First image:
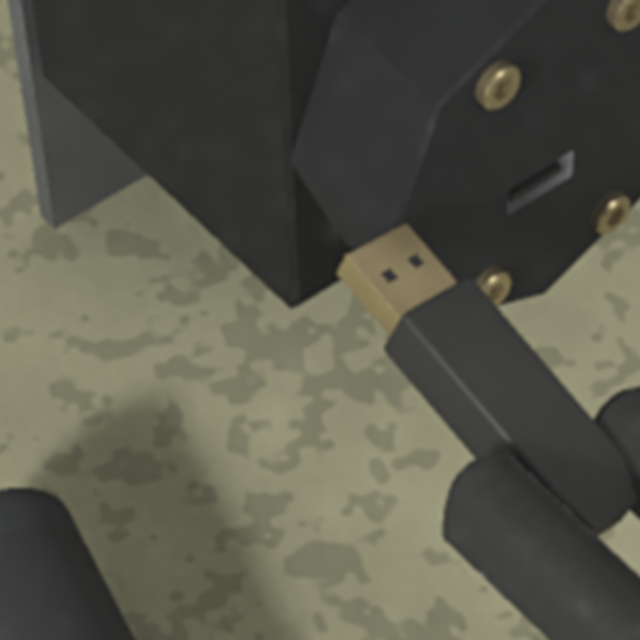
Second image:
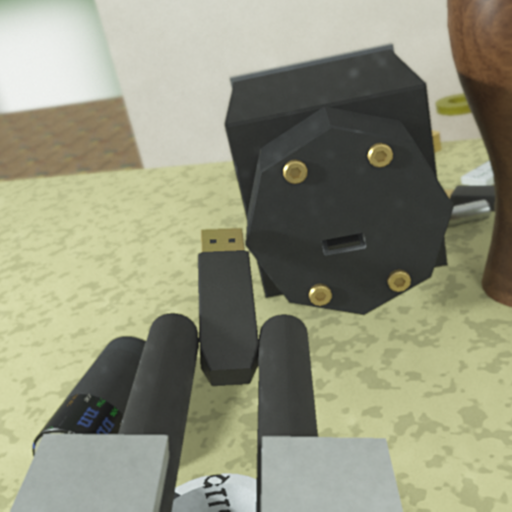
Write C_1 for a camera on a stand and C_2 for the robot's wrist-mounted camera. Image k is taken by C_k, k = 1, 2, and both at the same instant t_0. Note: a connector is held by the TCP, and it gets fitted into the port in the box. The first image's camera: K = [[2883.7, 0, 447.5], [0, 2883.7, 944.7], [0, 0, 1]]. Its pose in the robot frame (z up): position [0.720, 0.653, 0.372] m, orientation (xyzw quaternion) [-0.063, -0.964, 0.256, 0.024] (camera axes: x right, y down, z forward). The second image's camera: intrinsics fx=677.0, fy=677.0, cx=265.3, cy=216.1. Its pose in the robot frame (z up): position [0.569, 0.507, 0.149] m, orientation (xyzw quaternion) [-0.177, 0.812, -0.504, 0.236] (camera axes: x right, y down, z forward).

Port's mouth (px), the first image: [540, 182]
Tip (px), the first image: [370, 247]
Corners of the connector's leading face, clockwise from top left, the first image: [346, 254], [406, 221], [395, 241], [335, 273]
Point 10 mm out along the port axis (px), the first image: [585, 222]
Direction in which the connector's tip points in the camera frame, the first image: [-0.64, -0.77, 0.09]
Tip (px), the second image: [221, 233]
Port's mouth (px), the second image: [343, 244]
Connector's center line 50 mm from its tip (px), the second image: [230, 373]
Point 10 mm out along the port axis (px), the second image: [347, 259]
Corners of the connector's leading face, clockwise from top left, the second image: [200, 228], [242, 227], [242, 238], [201, 240]
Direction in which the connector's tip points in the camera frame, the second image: [-0.09, -0.63, 0.77]
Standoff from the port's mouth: 0.28 cm
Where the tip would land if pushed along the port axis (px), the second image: [222, 229]
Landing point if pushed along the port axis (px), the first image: [358, 235]
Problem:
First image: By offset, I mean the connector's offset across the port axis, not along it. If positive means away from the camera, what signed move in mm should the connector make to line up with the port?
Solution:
+28.3 mm
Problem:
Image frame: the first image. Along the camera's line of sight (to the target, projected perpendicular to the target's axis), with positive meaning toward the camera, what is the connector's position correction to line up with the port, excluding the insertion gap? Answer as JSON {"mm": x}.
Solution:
{"mm": -28.3}
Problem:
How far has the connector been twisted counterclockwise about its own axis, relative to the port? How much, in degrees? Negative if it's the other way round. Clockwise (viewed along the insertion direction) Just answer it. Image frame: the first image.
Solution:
-12.5
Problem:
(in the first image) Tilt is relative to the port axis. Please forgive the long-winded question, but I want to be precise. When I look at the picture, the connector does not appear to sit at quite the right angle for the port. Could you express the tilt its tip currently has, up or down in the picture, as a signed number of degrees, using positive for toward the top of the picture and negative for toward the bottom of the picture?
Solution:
+7.4°
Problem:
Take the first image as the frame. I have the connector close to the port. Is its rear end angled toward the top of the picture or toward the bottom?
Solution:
Bottom
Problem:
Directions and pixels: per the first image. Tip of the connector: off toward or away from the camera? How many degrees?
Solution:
Toward, 15.6°
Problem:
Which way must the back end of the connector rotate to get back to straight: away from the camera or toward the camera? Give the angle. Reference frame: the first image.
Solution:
Toward the camera, 15.6°
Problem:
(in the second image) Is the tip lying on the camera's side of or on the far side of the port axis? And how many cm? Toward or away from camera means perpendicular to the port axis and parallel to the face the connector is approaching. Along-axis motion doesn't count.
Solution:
Camera's side, 0.67 cm
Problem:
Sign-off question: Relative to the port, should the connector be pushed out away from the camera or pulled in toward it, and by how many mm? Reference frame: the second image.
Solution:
Out away from the camera, 6.7 mm
